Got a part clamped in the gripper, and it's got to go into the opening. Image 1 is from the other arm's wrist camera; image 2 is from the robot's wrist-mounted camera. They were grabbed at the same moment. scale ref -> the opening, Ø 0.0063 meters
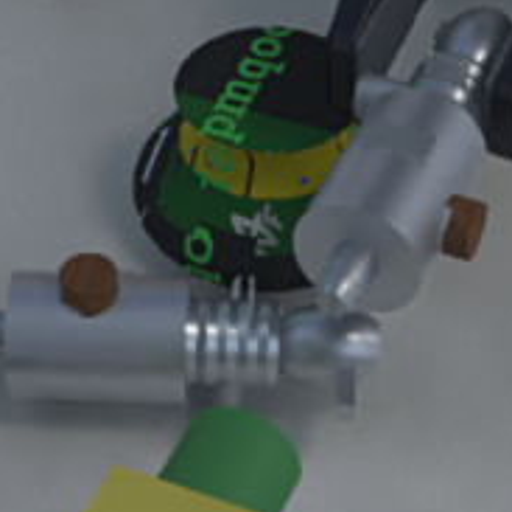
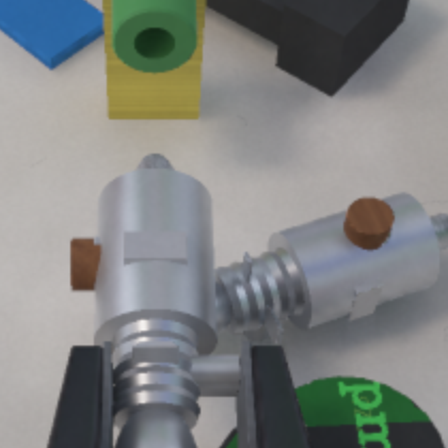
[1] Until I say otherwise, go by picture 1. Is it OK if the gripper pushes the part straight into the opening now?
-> Yes. It's lined up and straight, so slide it straight in.
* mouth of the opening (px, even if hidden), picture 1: (246, 448)
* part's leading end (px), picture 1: (330, 304)
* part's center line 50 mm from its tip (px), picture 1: (483, 42)
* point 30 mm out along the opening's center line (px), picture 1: (353, 264)
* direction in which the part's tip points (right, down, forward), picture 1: [-0.40, 0.72, -0.56]
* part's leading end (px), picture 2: (154, 162)
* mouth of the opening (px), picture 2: (154, 43)
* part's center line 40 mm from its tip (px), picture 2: (155, 415)
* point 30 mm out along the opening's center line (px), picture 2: (154, 201)
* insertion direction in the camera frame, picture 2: [0.00, -0.88, 0.47]
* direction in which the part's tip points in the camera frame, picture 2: [0.00, -0.88, 0.47]
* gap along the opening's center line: 23 mm
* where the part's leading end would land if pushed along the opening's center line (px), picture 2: (154, 43)
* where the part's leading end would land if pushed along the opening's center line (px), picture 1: (246, 448)
